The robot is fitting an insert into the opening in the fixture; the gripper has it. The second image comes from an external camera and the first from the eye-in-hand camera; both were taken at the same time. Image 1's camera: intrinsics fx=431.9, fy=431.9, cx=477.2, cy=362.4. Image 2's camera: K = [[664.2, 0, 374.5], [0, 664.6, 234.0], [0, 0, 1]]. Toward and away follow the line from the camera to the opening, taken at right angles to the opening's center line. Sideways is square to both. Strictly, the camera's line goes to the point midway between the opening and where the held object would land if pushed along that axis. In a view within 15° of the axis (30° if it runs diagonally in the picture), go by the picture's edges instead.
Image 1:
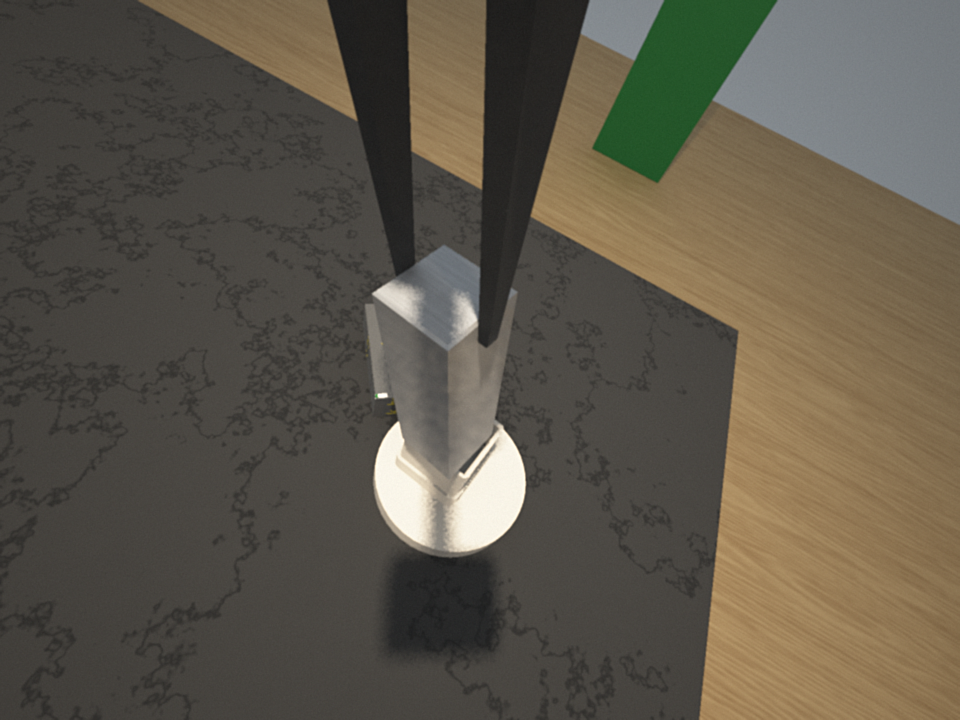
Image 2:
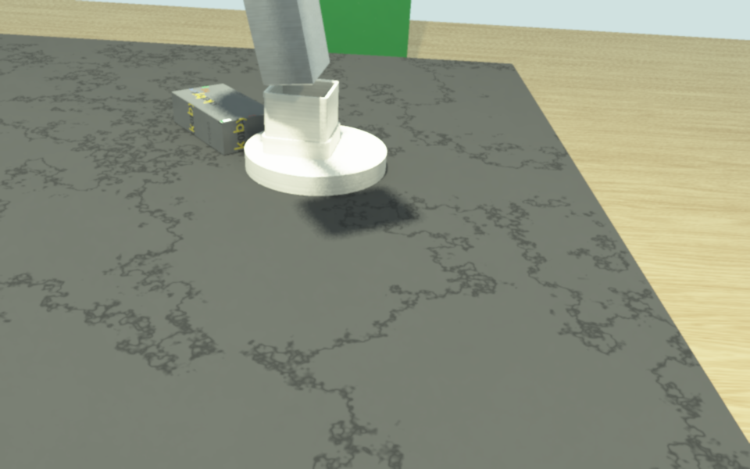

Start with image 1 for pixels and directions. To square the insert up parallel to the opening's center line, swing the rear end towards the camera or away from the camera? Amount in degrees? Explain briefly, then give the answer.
Tip at [447, 437]
50 mm back along its center line: [446, 392]
If it were straight, that would be at [469, 391]
The difference has a component of 8.7 px towards the camera
At about 1.72 px/mm, that's 8.7 / 1.72 = 5.1 mm
Its rear end leans asin(5.1 / 50) = 6° that way, so its tip points away from the camera
Answer: away, 6°

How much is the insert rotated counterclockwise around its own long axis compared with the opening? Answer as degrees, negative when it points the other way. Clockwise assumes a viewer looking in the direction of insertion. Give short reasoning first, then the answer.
Across its tip, its midline runs from [426, 419] to [469, 455]
Matched to the opening, that would run from [424, 421] to [471, 453]
So it's rolled about 7° clockwise
Answer: -7

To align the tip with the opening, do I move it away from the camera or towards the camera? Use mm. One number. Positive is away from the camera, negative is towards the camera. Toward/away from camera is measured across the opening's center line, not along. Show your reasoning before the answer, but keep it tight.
Image 1: tip at [447, 437], opening at [456, 429]
Image 2: tip at [297, 74], opening at [302, 86]
Let g be the gap along the axis, d the offset away from image 1's camera, and s the offset to the right in image 1
s ≈ -3.1 mm
In image 1 it looks -6.2 mm out along the axis: 0.5 g + 0.87 d + 0.01 s = -6.2
In image 2 it looks 7.7 mm out along the axis: 0.96 g + 0.28 d = 7.7
Solving: g = 12.1 mm, d = -14.1 mm
Answer: 14.1
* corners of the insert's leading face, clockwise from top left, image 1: [405, 438], [446, 400], [488, 435], [448, 477]
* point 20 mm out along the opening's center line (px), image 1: [464, 414]
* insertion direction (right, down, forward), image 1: [-0.26, 0.57, 0.78]
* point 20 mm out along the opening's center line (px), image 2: [302, 58]
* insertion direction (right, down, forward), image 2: [-0.05, 0.87, 0.48]
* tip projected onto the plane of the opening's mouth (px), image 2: [297, 92]
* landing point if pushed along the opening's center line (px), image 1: [443, 446]

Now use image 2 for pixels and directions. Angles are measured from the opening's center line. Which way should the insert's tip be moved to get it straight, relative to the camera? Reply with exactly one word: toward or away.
toward

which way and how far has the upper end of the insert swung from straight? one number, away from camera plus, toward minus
-6°
